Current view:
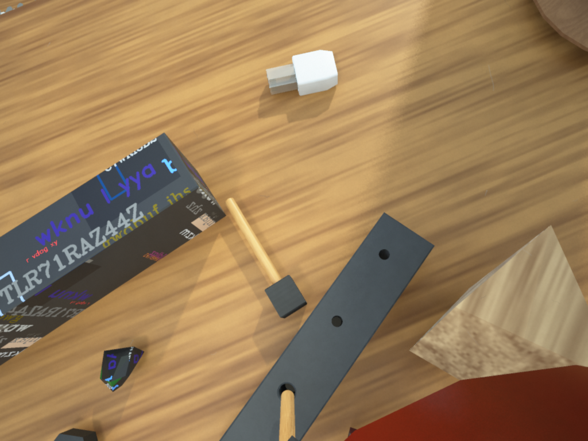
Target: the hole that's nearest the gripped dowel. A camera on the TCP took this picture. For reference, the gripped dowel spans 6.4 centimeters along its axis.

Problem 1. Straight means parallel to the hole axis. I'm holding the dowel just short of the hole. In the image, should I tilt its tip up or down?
Down
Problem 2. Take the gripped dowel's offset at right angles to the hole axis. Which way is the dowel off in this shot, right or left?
It's off to the right.
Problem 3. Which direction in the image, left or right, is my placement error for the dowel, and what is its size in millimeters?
Right, 1.0 mm
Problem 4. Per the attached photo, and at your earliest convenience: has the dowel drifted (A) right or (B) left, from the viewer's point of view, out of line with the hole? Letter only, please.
A
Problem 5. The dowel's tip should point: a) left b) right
b
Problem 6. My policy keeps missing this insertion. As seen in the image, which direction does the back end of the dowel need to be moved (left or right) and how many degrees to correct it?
Left, 6 degrees
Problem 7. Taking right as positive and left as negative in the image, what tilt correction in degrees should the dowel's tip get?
6°
